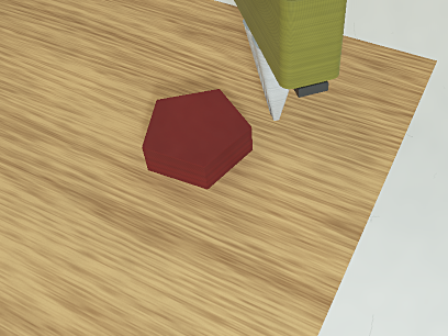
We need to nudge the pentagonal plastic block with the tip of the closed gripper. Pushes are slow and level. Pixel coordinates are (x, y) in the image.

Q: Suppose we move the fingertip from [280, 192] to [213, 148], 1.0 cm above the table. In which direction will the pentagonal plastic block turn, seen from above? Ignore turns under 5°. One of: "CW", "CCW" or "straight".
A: straight
